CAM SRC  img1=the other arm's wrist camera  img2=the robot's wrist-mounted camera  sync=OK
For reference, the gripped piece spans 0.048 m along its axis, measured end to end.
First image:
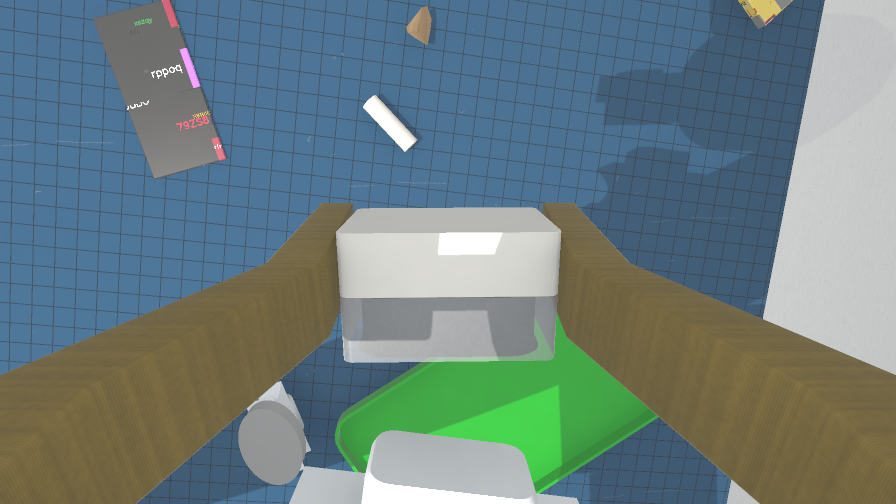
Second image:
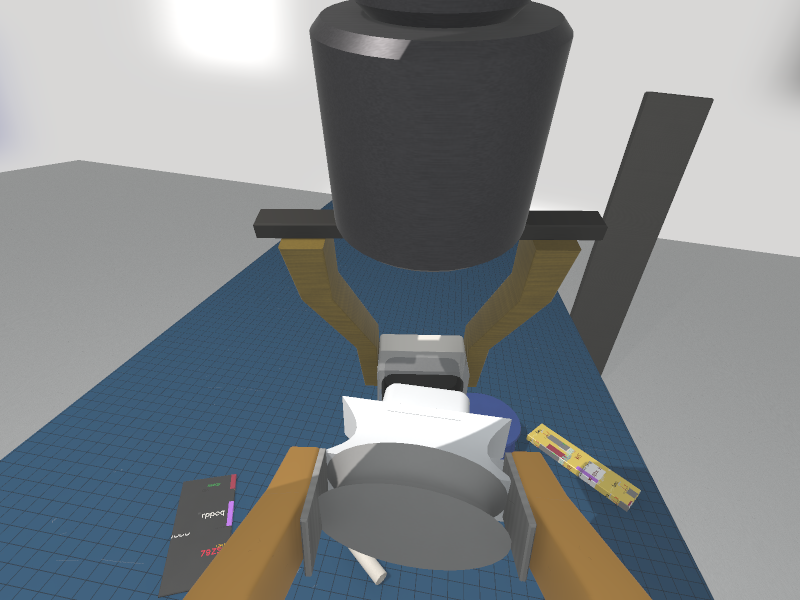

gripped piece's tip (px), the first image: (452, 462)
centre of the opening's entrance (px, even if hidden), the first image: (448, 332)
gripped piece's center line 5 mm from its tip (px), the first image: (448, 485)
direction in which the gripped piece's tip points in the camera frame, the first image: [0.15, -0.97, -0.18]
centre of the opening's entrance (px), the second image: (422, 392)
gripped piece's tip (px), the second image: (426, 403)
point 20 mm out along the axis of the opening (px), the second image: (423, 430)
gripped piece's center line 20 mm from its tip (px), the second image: (420, 446)
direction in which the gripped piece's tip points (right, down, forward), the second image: [0.16, -0.50, 0.85]
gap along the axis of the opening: 19.5 mm
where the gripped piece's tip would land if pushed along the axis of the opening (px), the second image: (424, 367)
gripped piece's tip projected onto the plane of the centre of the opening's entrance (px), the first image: (452, 367)
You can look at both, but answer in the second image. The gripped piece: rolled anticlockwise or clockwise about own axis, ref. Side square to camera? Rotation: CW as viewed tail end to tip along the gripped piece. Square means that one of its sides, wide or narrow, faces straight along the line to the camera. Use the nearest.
anticlockwise
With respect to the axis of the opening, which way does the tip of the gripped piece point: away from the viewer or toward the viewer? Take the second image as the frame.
away
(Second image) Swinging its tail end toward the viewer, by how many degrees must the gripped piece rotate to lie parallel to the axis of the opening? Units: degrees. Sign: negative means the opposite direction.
-5
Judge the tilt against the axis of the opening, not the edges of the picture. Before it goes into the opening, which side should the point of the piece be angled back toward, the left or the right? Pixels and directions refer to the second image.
It should be angled back toward the left.
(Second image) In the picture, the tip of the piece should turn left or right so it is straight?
left
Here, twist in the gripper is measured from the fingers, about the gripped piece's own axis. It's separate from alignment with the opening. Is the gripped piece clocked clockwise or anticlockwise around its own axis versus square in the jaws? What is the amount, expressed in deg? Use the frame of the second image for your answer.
0 deg
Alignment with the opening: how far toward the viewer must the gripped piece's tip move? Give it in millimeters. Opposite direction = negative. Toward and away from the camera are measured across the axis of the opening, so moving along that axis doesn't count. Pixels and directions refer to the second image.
-14.9
